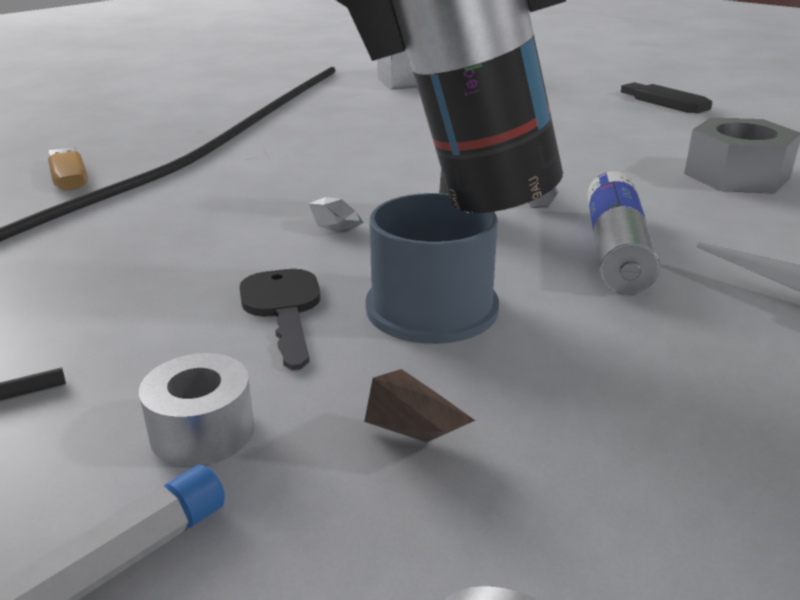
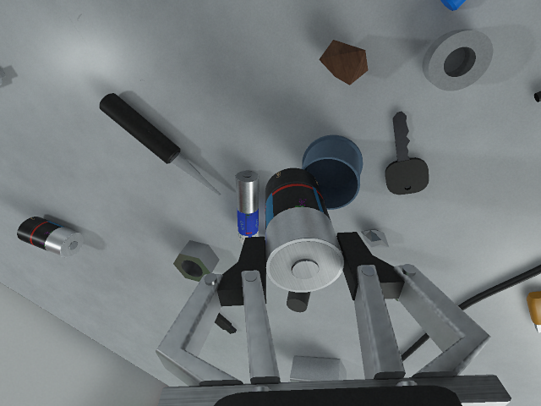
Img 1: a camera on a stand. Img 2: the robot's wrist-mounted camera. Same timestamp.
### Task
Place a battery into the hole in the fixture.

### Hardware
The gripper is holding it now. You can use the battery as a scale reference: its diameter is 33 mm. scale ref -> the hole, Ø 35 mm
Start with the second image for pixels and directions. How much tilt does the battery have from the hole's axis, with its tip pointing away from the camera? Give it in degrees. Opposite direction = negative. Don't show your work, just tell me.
+3

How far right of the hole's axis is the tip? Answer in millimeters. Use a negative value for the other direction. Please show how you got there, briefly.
Tip at (291, 191), hole at (327, 185)
Gap along the axis ≈ 8.6 mm
Pushed straight in, it lands at (294, 184)
Its miss has a component of 32.1 px left
Scale that way ≈ 1.6 px/mm
Offset = 32.1 / 1.6 = 20.1 mm
Answer: -20.1

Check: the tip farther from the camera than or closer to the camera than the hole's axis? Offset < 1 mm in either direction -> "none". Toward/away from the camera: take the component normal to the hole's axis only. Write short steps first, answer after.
The second image: tip at (291, 191), hole at (327, 185)
The first image: tip at (506, 187), hole at (433, 216)
Let g be the gap along the axis, d the offset away from the second image's camera, and s the offset to the right in the second image
s ≈ -20.1 mm
In the second image it looks 7.5 mm out along the axis: 0.5 g + 0.86 d + 0.11 s = 7.5
In the first image it looks 8.6 mm out along the axis: 0.92 g + 0.39 d + 0.09 s = 8.6
Solving: g = 8.7 mm, d = 6.3 mm
Answer: Farther

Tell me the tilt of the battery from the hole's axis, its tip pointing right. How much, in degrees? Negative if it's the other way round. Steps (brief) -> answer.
Tip at (291, 191)
50 mm back along its center line: (301, 249)
If it were straight, that would be at (270, 247)
The difference has a component of 30.8 px right
At about 2.2 px/mm, that's 30.8 / 2.2 = 14.0 mm
Its tail end leans asin(14.0 / 50) = 16° that way, so its tip points left
Answer: -16
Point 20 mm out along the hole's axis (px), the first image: (434, 150)
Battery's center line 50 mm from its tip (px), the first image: (462, 12)
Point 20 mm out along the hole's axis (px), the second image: (324, 202)
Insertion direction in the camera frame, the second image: [0.27, -0.54, 0.79]
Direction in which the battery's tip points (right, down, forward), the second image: [-0.01, -0.55, 0.83]
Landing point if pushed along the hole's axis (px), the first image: (504, 214)
